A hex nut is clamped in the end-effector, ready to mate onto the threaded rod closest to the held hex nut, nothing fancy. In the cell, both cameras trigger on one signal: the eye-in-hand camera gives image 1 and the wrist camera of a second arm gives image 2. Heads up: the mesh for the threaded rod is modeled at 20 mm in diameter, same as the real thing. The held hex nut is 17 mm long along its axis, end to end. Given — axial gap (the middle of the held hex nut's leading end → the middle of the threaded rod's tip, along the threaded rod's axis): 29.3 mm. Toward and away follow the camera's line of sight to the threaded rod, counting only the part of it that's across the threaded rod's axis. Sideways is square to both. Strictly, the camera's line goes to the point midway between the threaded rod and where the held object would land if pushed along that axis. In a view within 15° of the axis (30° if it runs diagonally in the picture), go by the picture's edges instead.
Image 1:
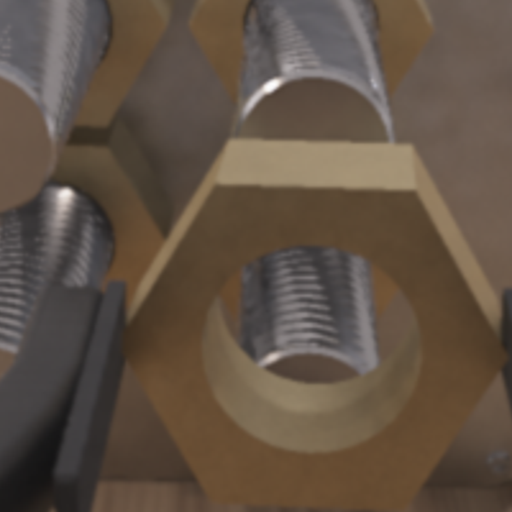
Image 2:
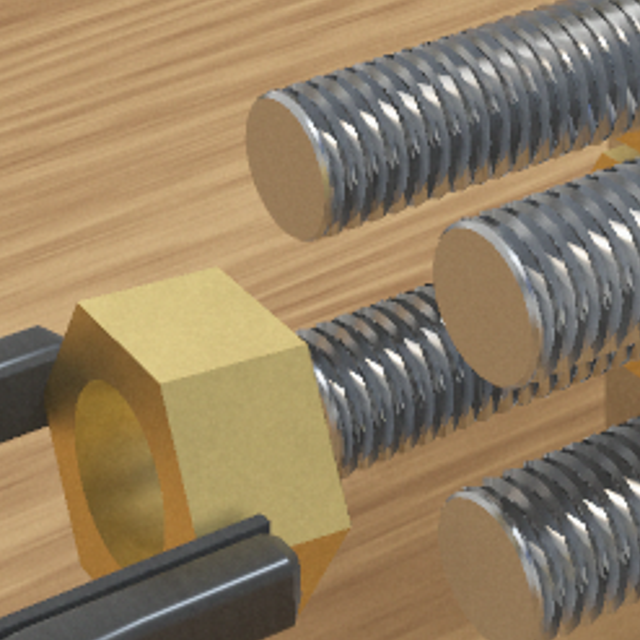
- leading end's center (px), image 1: (316, 290)
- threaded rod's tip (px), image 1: (313, 149)
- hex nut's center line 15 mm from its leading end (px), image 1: (312, 342)
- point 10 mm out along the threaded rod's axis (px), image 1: (314, 177)
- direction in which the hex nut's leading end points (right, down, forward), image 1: [0.06, -0.22, 0.97]
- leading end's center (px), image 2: (260, 437)
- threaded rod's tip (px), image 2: (481, 306)
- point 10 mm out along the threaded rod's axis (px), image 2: (407, 334)
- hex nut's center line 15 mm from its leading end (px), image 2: (135, 474)
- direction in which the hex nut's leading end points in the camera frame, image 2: [0.89, -0.15, 0.43]
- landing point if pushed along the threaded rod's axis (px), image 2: (483, 352)
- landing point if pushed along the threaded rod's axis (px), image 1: (314, 194)

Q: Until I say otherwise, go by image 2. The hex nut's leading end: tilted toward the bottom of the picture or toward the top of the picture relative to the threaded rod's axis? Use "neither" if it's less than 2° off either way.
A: down

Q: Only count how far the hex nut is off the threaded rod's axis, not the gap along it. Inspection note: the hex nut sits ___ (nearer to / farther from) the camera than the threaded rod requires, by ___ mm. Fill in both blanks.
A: Farther from, 3.2 mm

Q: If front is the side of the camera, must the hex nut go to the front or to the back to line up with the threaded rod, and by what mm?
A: To the front, 3.2 mm.

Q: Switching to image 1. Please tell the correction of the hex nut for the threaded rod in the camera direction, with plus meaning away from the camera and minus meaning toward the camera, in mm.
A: -5.7 mm

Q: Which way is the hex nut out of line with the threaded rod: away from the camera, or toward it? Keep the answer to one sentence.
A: It is out of line away from the camera.
